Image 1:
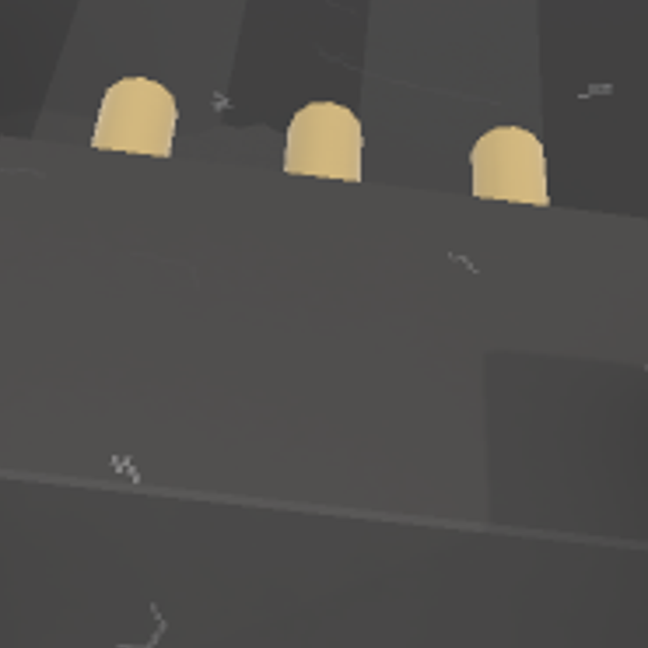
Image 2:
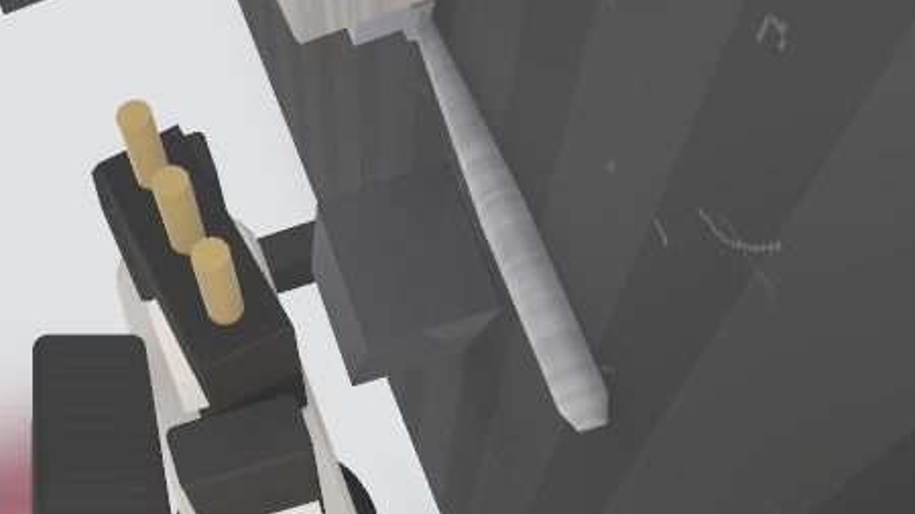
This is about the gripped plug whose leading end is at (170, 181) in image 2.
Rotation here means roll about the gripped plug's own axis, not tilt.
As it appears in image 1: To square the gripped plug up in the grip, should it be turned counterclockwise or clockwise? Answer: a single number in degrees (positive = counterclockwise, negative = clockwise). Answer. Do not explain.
9
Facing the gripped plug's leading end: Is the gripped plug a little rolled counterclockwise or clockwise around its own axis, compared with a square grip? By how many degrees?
Counterclockwise, 9°
